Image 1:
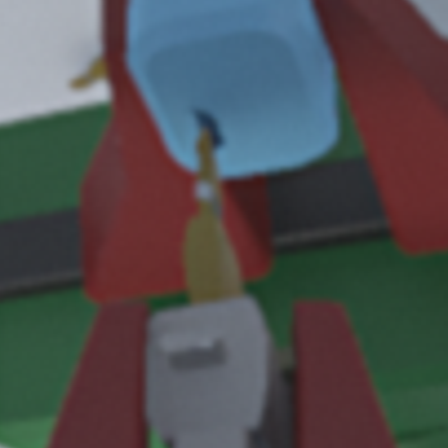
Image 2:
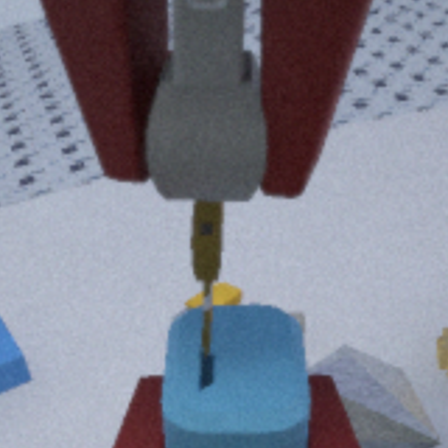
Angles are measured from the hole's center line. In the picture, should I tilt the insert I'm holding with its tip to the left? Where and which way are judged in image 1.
No
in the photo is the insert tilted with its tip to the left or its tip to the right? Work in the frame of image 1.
left
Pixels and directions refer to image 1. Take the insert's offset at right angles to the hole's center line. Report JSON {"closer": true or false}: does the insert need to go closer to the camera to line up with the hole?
{"closer": false}
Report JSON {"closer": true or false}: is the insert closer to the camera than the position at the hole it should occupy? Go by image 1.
{"closer": true}
